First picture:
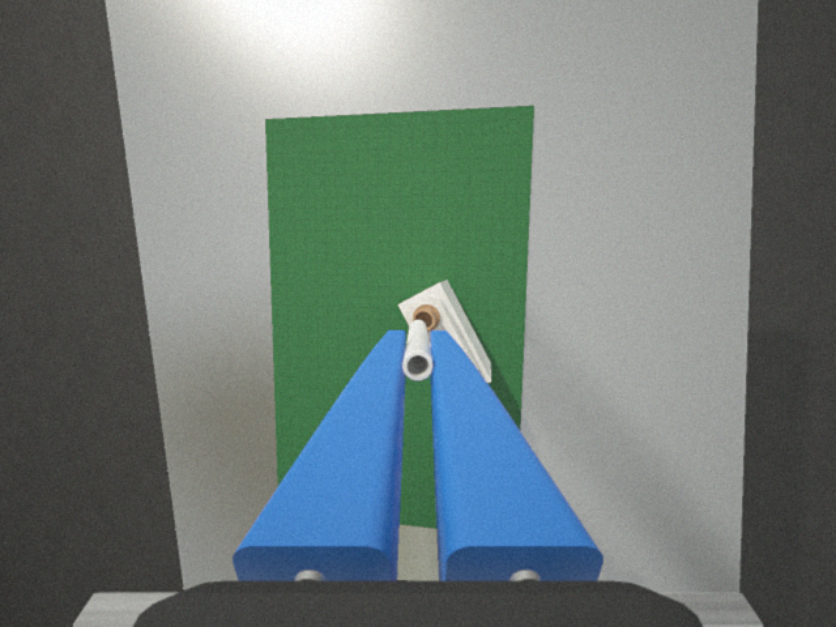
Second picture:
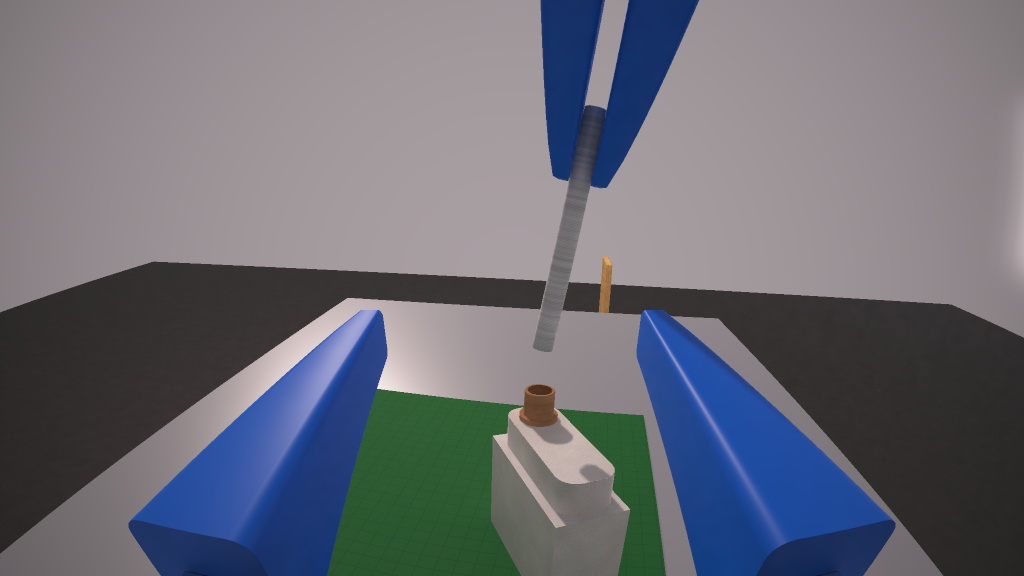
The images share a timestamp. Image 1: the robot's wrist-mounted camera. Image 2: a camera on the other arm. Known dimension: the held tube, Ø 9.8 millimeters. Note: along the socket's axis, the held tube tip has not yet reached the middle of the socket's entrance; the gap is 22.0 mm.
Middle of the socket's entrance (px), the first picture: (423, 320)
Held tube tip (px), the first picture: (418, 327)
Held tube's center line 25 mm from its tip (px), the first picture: (418, 333)
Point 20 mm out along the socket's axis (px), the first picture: (418, 325)
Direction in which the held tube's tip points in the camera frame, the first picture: [0.00, -0.08, 1.00]
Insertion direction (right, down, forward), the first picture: [0.16, -0.12, 0.98]
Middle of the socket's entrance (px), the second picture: (540, 389)
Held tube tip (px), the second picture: (542, 348)
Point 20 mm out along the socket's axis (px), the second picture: (542, 351)
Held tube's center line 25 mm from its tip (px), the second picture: (554, 296)
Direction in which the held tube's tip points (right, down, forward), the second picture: [-0.20, 0.96, 0.21]
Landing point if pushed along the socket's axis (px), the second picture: (539, 391)
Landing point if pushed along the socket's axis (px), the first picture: (423, 322)
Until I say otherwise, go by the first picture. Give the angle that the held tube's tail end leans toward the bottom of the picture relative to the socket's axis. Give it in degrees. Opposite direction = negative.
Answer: -3
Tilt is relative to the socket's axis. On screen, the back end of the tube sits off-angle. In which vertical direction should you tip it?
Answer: Down
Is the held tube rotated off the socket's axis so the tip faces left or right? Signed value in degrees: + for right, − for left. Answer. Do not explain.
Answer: -9
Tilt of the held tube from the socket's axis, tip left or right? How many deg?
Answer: 9° left
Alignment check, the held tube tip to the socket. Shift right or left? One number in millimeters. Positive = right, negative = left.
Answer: 0
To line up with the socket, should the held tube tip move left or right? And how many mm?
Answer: 0 mm
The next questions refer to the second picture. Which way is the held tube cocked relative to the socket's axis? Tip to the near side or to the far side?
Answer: Near side
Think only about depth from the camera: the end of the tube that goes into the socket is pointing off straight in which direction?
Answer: Toward the camera
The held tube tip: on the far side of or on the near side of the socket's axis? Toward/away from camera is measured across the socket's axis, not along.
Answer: Near side
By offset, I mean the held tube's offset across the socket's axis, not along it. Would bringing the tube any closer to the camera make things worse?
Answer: Yes
